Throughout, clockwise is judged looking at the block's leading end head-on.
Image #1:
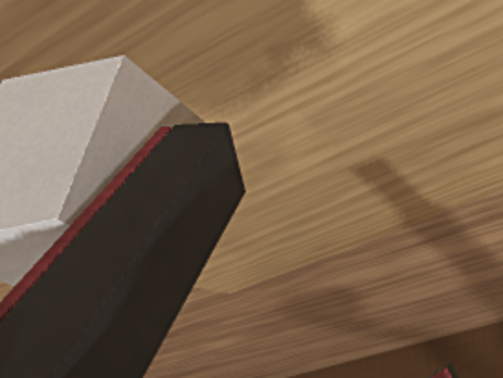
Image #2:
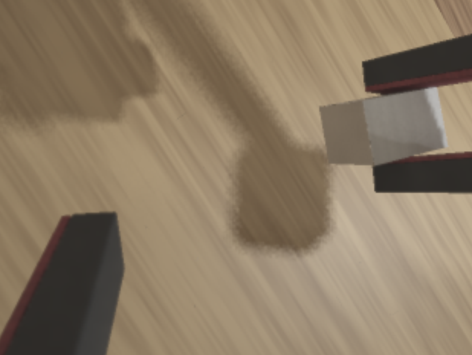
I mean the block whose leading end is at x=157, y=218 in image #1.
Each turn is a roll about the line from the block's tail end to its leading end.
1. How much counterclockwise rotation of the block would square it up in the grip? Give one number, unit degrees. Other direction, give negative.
4
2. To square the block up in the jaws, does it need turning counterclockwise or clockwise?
Counterclockwise
